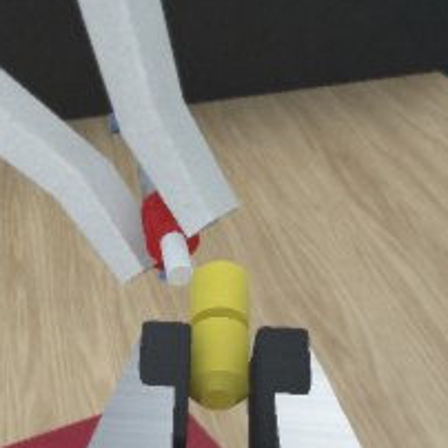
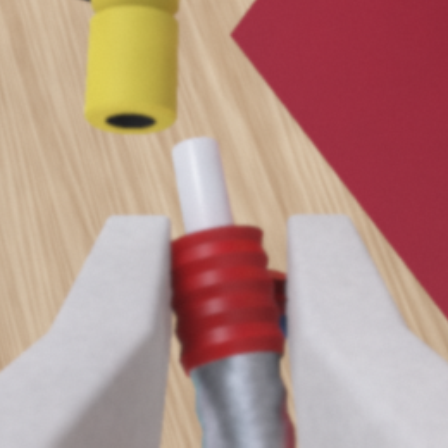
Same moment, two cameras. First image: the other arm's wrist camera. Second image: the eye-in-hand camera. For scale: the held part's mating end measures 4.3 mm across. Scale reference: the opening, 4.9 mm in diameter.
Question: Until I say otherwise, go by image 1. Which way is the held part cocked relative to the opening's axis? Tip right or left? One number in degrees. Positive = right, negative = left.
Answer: 10

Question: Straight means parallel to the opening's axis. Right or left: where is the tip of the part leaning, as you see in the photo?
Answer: right

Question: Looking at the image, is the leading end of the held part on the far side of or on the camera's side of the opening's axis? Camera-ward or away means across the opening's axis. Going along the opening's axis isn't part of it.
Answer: far side

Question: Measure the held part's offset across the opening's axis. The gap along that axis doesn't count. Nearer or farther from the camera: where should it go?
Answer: nearer

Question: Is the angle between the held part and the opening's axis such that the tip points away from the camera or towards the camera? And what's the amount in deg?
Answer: towards, 5°

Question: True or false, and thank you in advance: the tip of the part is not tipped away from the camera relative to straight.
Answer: True

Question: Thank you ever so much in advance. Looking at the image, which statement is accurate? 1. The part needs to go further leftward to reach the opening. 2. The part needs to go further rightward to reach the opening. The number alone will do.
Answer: 2

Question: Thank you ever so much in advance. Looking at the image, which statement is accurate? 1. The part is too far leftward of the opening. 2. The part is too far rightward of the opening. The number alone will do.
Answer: 1
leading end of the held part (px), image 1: [180, 276]
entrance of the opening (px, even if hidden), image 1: [219, 279]
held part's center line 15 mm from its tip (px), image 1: [168, 221]
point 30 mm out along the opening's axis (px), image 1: [221, 159]
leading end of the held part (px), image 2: [194, 146]
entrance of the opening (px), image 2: [130, 121]
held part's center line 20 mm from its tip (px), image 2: [236, 372]
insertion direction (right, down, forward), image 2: [0.00, -0.89, 0.46]
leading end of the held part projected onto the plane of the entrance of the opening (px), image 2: [195, 112]
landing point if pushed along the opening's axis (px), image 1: [179, 290]

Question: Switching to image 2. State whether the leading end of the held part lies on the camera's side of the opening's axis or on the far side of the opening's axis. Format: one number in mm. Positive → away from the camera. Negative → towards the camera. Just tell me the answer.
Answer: -3

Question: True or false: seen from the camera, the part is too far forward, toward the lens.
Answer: True
